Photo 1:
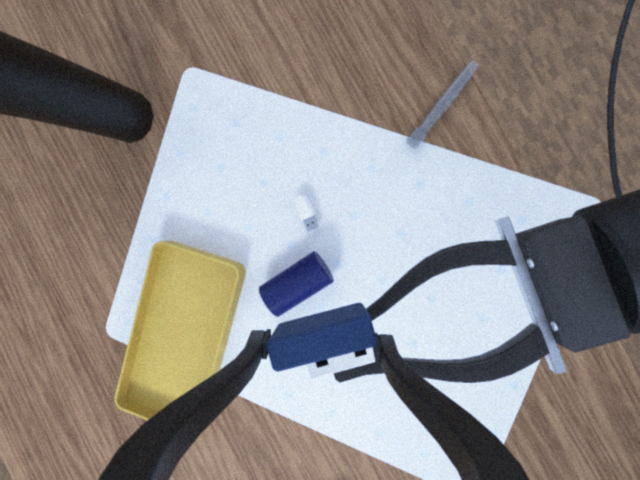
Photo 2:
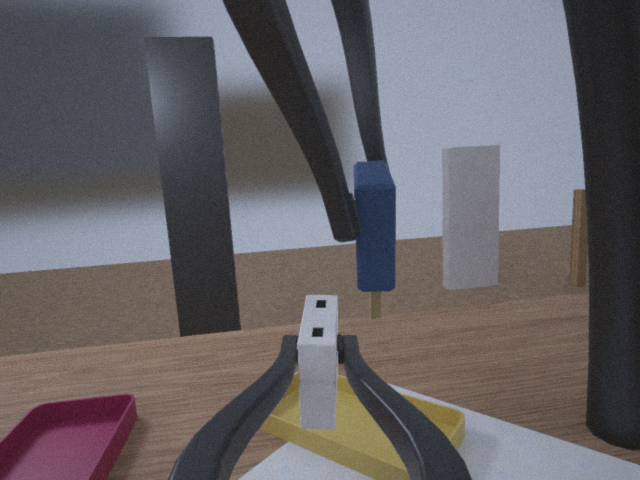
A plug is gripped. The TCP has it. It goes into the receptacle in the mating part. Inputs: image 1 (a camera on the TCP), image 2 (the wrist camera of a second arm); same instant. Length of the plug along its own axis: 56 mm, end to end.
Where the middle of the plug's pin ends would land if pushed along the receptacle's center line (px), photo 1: [323, 318]
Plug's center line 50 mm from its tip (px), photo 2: [372, 186]
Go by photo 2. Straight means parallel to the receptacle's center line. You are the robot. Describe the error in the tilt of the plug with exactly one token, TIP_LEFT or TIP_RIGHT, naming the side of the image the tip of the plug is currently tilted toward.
TIP_RIGHT
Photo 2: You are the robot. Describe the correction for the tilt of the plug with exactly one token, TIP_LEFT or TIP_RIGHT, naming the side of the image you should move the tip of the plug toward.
TIP_LEFT
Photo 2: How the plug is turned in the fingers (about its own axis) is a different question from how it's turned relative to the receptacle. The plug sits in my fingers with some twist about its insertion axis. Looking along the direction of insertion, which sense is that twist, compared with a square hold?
Counterclockwise
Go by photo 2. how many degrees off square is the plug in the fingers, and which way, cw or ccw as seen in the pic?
17° ccw
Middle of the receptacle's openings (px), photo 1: [341, 357]
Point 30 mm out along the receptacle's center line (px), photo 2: [318, 251]
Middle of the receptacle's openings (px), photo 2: [319, 317]
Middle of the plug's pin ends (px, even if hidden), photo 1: [323, 319]
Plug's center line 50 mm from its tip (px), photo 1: [321, 340]
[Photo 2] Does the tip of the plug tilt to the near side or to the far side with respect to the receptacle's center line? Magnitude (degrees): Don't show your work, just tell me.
Near side, 1 degree
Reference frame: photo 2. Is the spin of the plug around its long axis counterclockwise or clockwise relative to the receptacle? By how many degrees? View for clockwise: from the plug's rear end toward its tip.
0 degrees
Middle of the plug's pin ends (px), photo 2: [374, 302]
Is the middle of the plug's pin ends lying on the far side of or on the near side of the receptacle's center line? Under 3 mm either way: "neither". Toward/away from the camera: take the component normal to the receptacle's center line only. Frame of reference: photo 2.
Far side
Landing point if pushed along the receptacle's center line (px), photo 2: [373, 313]
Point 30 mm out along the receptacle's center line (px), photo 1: [343, 370]
